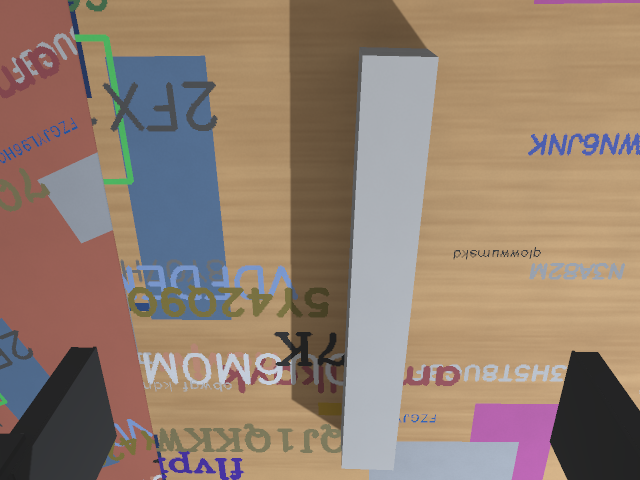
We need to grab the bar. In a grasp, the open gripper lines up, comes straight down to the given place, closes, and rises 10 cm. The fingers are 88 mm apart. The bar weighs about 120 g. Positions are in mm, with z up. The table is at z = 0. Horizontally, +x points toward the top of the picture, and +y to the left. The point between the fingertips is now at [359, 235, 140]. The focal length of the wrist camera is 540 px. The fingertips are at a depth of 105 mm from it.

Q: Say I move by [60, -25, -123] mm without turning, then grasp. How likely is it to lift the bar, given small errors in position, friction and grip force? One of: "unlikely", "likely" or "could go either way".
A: could go either way

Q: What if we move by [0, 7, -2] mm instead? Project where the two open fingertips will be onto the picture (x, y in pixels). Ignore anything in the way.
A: [75, 387] and [520, 392]
